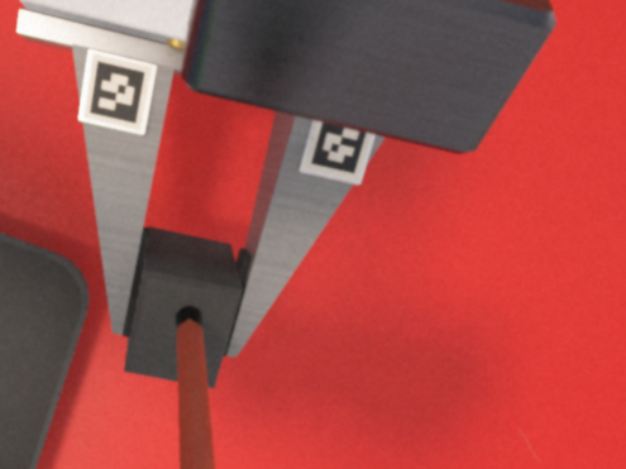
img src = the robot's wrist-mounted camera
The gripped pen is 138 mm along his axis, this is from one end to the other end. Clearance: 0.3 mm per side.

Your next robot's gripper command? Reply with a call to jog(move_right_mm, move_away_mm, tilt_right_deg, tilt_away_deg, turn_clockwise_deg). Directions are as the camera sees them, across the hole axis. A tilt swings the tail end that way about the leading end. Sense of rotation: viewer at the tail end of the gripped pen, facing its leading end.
jog(0.0, 0.0, 0, 0, 0)

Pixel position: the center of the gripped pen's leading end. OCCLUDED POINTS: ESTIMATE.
(189, 319)

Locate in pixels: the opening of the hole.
(189, 319)

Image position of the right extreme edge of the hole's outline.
(202, 318)

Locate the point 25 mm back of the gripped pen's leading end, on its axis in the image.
(191, 358)

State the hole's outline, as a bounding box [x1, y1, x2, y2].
[175, 306, 202, 331]

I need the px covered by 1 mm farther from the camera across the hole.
3.3

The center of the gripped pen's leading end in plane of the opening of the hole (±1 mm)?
Yes

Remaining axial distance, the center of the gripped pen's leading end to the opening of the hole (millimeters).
0 mm

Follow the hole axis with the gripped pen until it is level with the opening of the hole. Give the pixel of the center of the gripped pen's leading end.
(189, 319)
